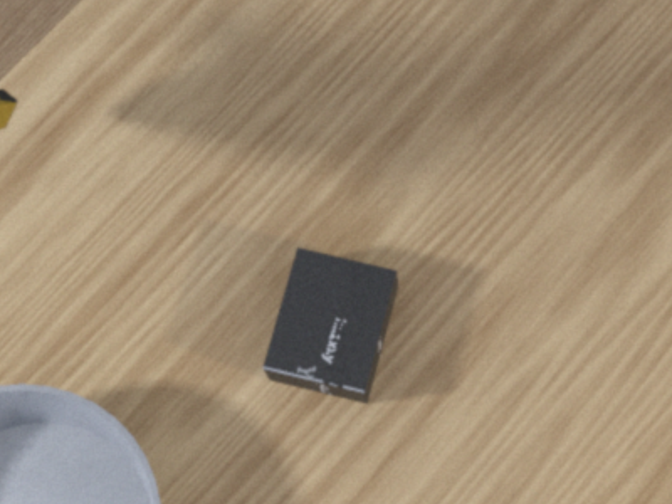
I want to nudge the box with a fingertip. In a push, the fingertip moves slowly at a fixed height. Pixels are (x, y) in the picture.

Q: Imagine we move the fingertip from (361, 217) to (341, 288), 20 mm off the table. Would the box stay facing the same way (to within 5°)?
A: Yes
